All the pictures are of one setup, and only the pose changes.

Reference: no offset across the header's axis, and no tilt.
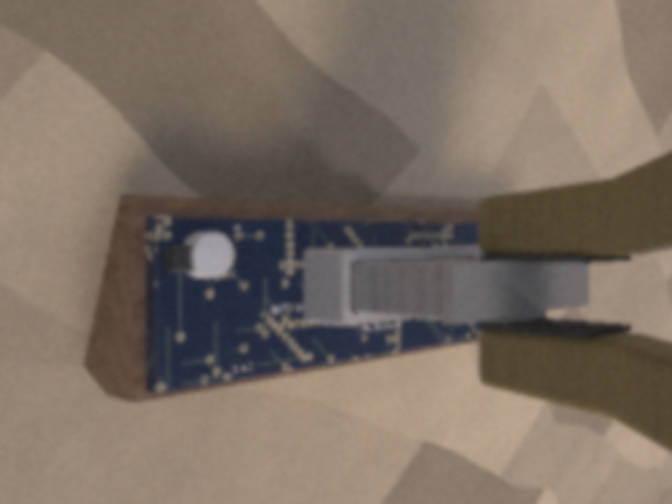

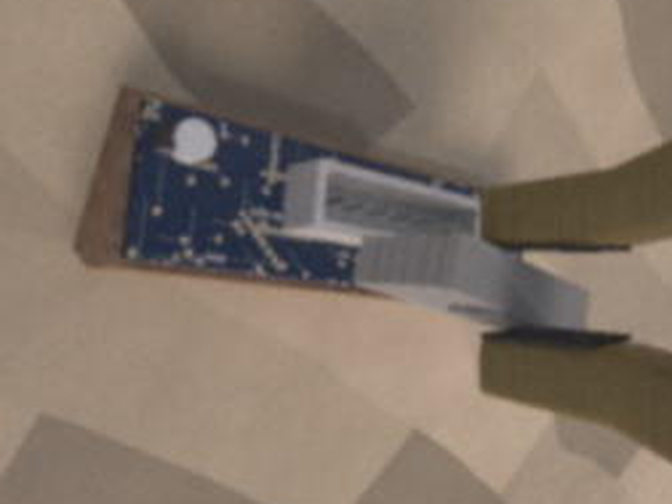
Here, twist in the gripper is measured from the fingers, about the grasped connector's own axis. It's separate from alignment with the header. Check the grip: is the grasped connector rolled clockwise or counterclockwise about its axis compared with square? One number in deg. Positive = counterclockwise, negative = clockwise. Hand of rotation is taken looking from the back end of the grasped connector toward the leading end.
-16
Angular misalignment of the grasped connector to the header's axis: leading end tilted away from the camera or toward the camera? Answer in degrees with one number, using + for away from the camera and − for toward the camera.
-4
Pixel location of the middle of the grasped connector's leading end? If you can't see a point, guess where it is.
(430, 285)

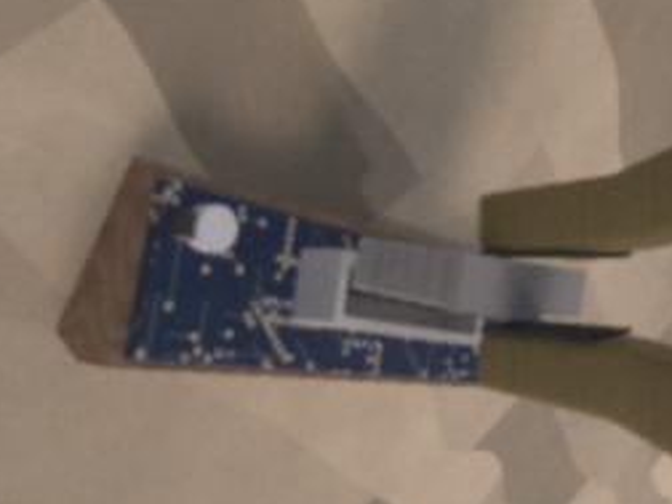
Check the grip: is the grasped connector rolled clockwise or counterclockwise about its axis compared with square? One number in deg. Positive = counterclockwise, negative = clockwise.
-6
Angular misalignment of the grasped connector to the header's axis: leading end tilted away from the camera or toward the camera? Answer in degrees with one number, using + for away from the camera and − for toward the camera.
0
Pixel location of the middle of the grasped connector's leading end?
(427, 269)

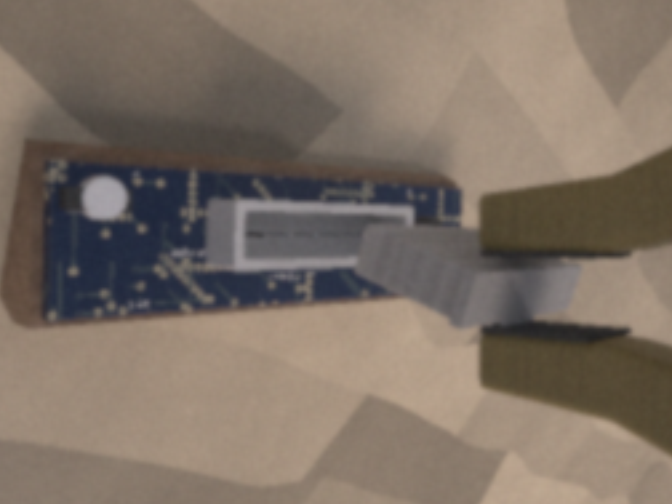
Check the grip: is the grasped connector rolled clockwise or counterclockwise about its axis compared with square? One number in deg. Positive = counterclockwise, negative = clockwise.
-1
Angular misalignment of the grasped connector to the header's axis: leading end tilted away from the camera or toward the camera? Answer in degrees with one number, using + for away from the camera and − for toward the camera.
-12
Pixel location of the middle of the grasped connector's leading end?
(426, 247)

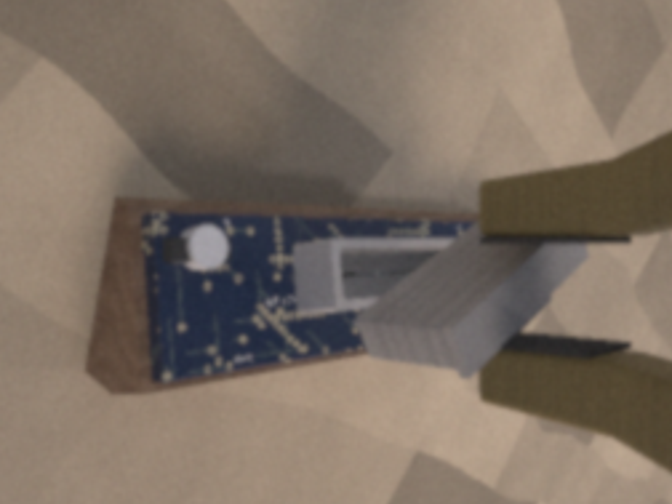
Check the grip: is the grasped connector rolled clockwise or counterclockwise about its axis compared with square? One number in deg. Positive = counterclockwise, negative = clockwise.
26
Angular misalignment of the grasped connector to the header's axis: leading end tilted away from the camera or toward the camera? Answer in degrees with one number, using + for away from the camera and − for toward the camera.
3
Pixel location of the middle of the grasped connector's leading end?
(430, 283)

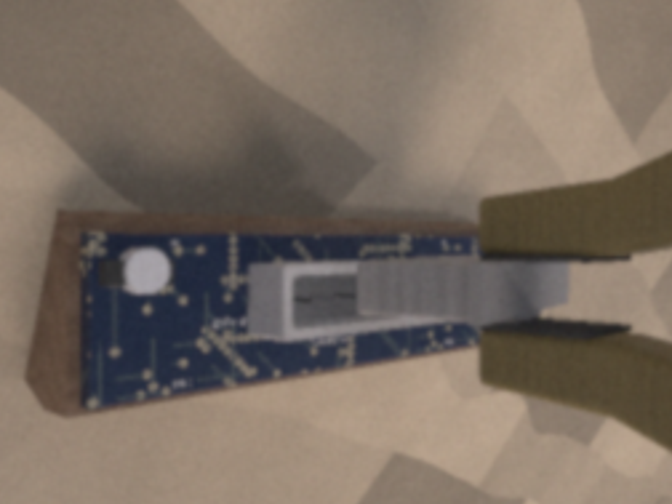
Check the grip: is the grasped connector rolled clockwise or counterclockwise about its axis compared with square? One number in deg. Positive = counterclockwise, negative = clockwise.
0
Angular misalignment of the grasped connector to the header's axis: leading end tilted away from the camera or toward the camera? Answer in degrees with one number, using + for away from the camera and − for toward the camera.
-14
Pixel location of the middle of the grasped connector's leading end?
(416, 280)

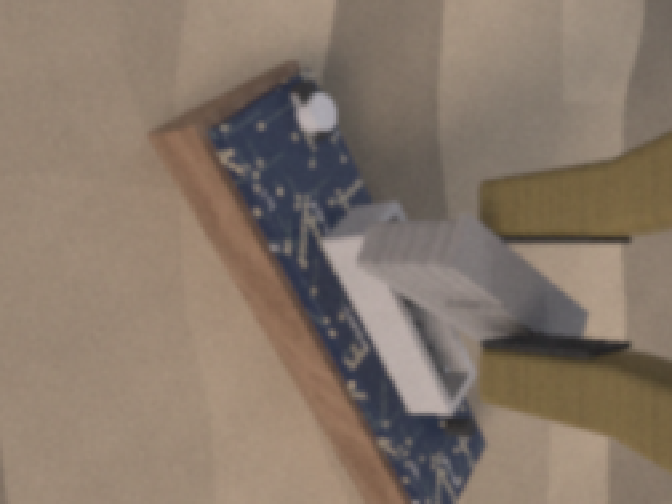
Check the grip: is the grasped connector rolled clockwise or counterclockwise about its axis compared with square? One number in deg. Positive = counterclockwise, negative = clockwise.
-26
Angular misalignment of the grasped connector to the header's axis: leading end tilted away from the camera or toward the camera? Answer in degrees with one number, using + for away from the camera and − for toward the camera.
7
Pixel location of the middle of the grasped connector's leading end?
(430, 287)

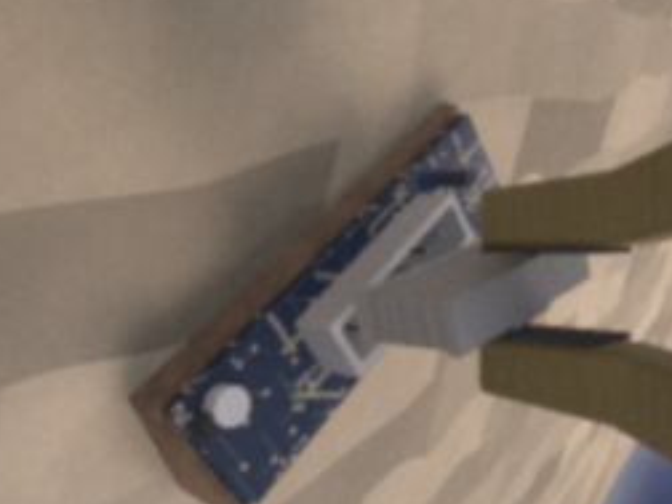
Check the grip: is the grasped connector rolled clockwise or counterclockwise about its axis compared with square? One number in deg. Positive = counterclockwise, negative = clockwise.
15
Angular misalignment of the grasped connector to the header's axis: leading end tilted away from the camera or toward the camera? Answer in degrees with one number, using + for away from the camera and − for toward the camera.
0
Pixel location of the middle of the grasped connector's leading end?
(430, 283)
